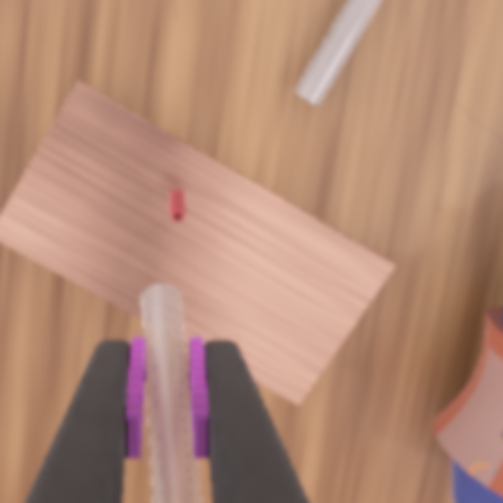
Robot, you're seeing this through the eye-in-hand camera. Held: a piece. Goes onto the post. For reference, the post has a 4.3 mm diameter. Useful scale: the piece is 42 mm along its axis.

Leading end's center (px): (161, 295)
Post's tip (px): (178, 216)
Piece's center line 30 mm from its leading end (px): (172, 444)
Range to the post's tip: 21.2 cm
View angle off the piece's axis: 54 degrees
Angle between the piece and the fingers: 31 degrees
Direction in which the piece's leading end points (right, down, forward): [-0.07, -0.69, 0.72]
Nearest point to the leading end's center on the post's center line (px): (181, 297)
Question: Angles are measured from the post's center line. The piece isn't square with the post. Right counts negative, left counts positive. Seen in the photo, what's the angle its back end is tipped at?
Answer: -4°
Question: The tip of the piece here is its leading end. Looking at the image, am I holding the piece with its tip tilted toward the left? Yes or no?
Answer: Yes
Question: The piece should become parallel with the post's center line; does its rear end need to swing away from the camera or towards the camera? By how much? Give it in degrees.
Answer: Towards, 31 degrees
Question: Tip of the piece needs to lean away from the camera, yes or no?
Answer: Yes
